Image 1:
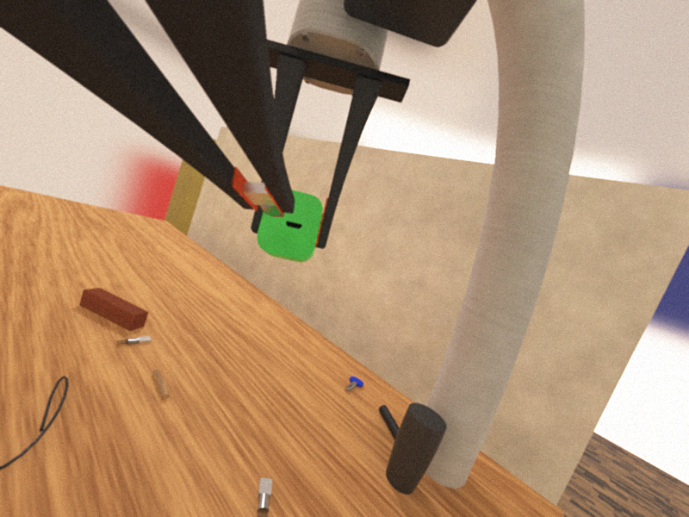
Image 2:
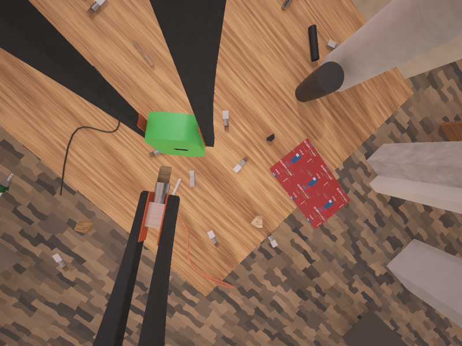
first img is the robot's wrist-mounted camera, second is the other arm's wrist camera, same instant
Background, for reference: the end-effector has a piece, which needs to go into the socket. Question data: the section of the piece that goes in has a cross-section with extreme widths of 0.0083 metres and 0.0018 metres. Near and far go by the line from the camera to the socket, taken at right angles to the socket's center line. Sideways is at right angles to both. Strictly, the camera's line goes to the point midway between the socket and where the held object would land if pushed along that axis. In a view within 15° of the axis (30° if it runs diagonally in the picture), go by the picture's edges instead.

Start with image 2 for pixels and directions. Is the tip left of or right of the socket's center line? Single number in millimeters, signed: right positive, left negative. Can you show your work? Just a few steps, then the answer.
Tip at (166, 166), socket at (181, 149)
Gap along the axis ≈ 11.8 mm
Pushed straight in, it lands at (169, 148)
Its miss has a component of 12.0 px left
Scale that way ≈ 1.61 px/mm
Offset = 12.0 / 1.61 = 7.5 mm
=> -7.5
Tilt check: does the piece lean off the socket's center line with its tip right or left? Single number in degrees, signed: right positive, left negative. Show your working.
Tip at (166, 166)
30 mm back along its center line: (157, 213)
If it were straight, that would be at (160, 213)
The difference has a component of 3.6 px left
At about 1.71 px/mm, that's 3.6 / 1.71 = 2.1 mm
Its tail end leans asin(2.1 / 30) = 4° that way, so its tip points right
=> 4
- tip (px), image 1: (277, 215)
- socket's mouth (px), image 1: (293, 225)
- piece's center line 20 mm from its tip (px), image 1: (268, 203)
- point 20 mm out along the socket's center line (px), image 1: (290, 215)
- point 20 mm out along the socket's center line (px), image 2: (177, 180)
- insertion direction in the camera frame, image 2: [0.08, -0.99, 0.14]
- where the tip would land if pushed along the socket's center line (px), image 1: (280, 221)
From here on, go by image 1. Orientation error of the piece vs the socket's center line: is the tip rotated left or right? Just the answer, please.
right
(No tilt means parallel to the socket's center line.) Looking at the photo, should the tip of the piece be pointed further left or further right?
It should be pointed further left.
